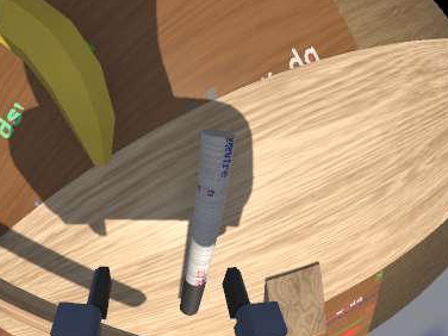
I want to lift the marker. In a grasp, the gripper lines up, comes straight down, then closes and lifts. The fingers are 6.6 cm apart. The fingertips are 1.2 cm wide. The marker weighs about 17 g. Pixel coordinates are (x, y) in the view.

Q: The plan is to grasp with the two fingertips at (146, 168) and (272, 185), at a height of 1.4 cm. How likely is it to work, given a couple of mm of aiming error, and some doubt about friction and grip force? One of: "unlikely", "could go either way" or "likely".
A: unlikely
